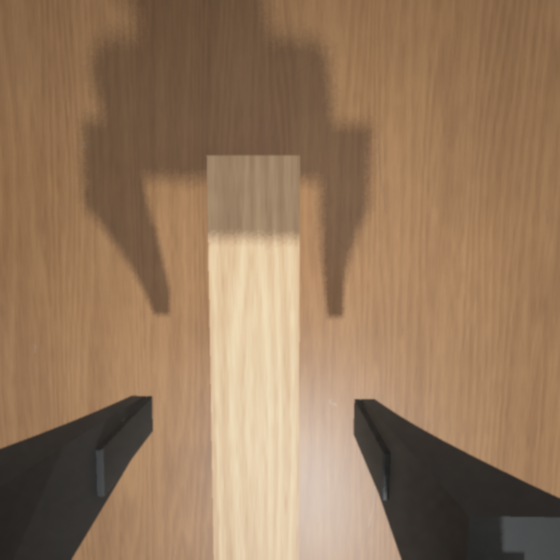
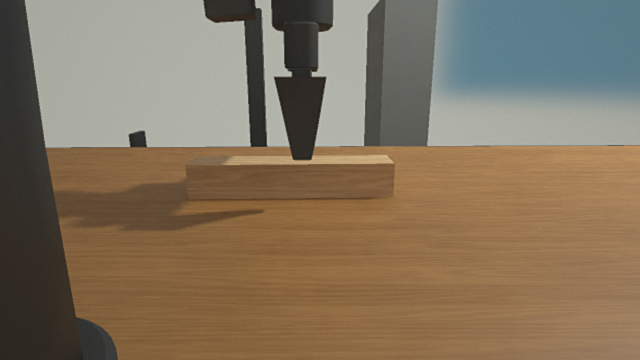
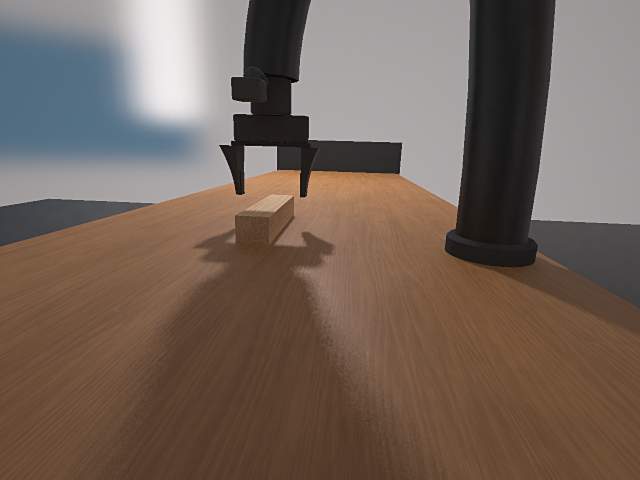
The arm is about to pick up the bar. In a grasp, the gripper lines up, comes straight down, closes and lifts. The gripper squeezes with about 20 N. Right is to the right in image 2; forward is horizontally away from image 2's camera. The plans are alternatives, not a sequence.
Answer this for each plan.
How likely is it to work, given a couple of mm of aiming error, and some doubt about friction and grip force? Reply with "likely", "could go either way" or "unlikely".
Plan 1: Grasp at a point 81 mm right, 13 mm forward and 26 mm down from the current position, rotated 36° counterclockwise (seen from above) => unlikely
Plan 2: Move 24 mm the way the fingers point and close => likely
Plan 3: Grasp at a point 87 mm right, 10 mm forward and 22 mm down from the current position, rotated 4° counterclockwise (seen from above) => could go either way
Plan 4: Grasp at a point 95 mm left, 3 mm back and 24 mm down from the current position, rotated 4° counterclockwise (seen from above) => likely
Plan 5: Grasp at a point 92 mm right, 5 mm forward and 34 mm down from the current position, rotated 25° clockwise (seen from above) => unlikely
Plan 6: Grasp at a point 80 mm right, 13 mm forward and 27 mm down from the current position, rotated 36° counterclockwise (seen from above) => unlikely
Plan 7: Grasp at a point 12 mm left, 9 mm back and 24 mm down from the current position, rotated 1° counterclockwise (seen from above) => likely
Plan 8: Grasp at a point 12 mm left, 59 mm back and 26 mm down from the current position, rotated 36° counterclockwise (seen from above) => unlikely
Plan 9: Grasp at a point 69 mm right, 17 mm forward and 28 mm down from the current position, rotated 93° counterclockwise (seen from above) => unlikely
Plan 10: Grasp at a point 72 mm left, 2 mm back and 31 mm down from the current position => likely
